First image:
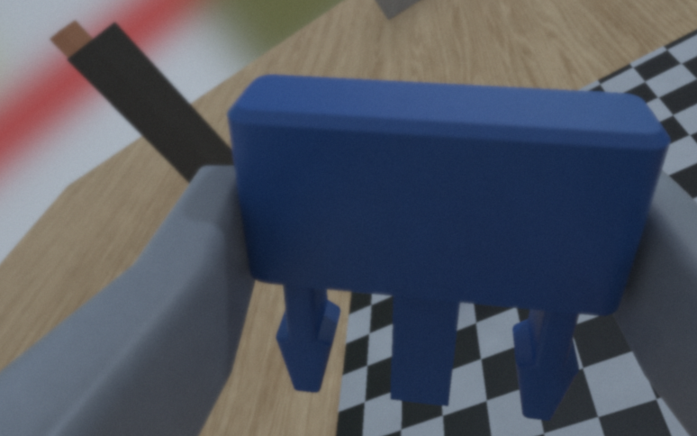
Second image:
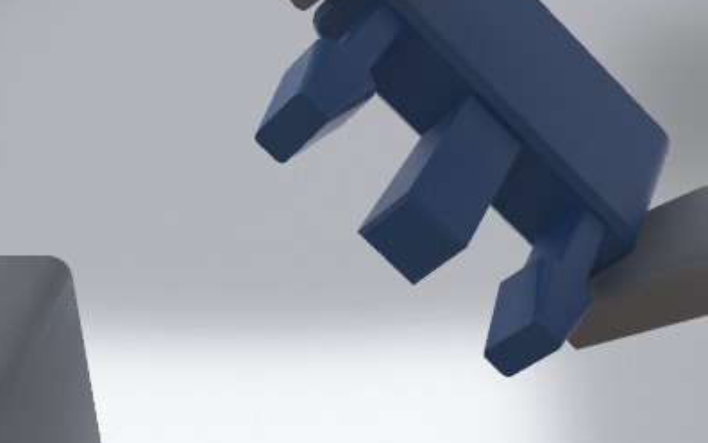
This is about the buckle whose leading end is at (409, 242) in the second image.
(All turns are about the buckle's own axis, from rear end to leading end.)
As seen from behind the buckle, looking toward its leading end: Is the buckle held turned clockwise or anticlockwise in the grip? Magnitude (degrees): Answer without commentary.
8° clockwise
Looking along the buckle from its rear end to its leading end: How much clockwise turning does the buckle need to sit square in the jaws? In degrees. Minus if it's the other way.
-8
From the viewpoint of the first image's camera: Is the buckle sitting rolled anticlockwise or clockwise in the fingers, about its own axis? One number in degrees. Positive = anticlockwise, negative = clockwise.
-8
